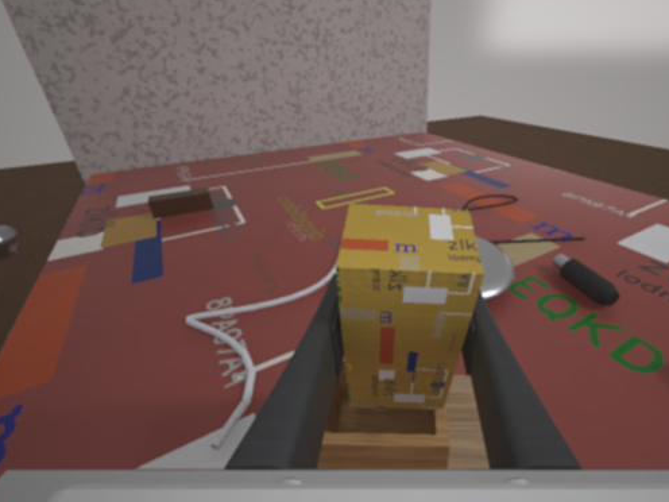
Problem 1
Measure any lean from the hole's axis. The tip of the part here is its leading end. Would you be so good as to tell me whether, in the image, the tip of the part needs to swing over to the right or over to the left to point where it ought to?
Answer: It needs to swing 3° over to the right.
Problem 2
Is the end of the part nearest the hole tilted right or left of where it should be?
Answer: left
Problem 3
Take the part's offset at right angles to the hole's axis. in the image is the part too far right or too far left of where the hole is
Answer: too far right
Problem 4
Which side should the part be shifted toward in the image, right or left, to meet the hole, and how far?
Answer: Left, 6.3 mm
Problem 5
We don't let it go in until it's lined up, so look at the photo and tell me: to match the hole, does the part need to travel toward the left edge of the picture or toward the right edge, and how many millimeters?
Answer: Toward the left edge, 6.3 mm
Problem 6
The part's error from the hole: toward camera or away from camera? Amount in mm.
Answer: Away from camera, 4.6 mm.
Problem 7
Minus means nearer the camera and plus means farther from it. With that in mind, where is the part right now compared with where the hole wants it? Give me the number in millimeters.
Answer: +4.6 mm
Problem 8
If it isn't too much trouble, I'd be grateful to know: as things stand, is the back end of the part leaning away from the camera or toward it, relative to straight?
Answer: Toward
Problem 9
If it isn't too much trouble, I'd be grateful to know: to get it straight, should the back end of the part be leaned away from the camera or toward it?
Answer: Away
